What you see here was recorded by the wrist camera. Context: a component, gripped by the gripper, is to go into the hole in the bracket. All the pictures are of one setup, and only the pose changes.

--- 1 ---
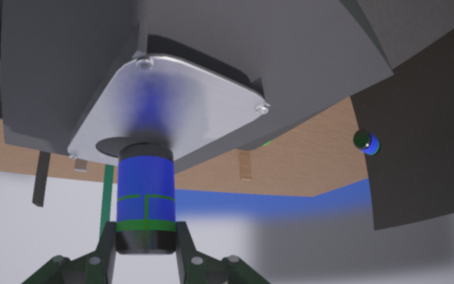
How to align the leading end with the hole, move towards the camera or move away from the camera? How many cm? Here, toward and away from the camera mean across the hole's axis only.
0.0 cm
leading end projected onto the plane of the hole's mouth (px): [146, 150]

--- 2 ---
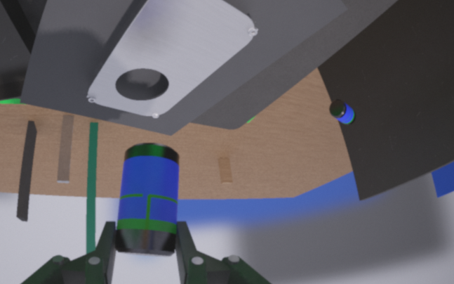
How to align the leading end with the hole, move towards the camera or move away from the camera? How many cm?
0.3 cm away
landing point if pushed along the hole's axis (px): [148, 82]

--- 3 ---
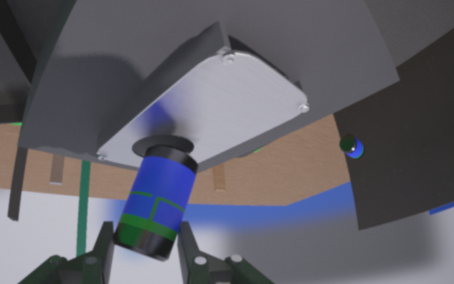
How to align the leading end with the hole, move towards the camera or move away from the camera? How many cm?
0.1 cm towards
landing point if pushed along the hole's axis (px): [172, 149]

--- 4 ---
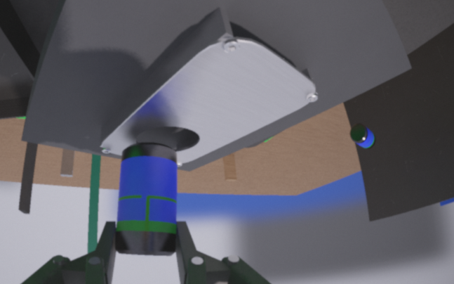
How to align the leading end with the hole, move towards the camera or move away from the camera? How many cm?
0.4 cm towards
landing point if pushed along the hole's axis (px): [149, 143]

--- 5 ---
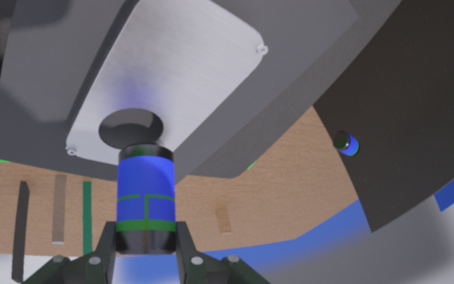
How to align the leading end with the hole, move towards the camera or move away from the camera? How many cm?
1.2 cm towards
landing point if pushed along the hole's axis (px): [144, 143]
